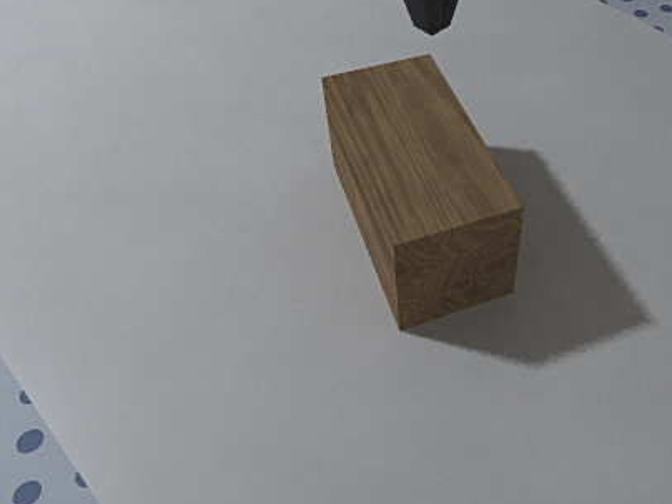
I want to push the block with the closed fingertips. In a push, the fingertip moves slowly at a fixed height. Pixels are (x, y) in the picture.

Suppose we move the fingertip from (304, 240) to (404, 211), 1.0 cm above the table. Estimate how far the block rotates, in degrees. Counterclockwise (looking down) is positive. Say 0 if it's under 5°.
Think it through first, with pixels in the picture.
In the picture, it goes mostly right.
The center of mass is at (415, 182). Projected to the push's height, it's at (416, 208).
The push's line passes through the center of mass.
Pushing right, through the center of mass, slides it with almost no turn.
Answer: 0
